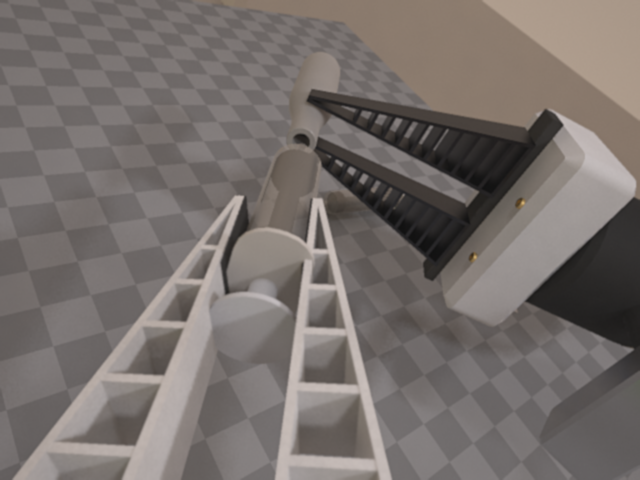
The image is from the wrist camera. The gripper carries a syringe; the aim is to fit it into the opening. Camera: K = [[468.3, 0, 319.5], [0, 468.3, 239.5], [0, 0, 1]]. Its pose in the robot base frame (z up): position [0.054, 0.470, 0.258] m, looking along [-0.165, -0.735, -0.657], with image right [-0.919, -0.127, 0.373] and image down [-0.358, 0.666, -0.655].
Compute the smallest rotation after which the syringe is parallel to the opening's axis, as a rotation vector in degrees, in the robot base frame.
[0, 0, 0]

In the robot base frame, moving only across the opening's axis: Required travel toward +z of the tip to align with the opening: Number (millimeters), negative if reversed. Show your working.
Move to the right ≈ -1.0 mm, along [-0.99, -0.01, 0.13]
Move away from the viewer ≈ -0.8 mm, along [-0.13, 0.11, -0.99]
z: -1.0 × 0.13 + -0.8 × -0.99 = 0.7 mm
So: 0.7

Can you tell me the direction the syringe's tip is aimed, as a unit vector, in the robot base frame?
[0.00, -0.99, -0.12]

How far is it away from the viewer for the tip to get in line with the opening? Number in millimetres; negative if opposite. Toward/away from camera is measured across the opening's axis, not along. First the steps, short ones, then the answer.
Tip at [302, 148], opening at [301, 141]
Gap along the axis ≈ 3.7 mm
Pushed straight in, it lands at [303, 144]
Its miss has a component of 1.8 px away from the viewer
Scale that way ≈ 2.21 px/mm
Offset = 1.8 / 2.21 = 0.8 mm
So: -0.8

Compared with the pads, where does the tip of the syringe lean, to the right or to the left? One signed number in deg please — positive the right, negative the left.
2

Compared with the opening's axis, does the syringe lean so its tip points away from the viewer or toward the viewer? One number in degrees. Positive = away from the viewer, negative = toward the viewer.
0

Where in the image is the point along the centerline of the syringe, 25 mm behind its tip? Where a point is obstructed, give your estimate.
[294, 177]

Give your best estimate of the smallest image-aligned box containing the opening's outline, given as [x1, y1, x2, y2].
[292, 133, 310, 150]

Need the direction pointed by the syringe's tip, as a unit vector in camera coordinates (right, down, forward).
[0.09, -0.58, 0.81]

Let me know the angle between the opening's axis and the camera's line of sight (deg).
26

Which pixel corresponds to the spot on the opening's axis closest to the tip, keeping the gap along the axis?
[300, 145]
